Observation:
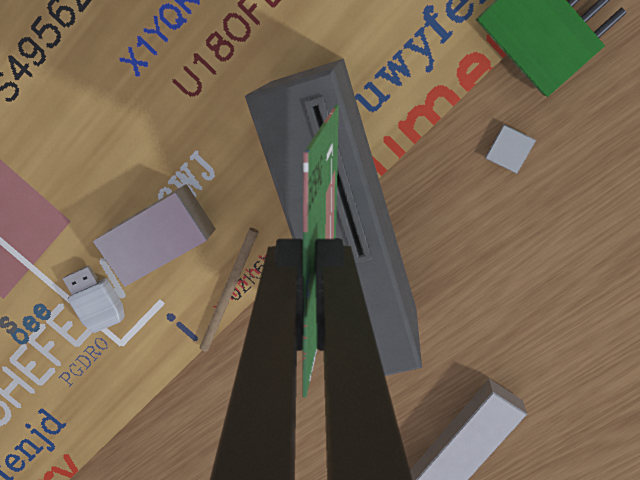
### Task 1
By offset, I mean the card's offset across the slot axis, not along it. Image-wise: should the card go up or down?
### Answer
Down

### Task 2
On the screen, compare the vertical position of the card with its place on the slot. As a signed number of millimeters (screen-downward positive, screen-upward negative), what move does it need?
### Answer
+1.4 mm

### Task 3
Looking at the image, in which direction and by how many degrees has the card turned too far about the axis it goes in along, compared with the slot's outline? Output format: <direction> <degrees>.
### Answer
clockwise 18

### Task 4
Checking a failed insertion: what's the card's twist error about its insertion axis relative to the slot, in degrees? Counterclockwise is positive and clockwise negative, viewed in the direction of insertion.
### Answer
-18°
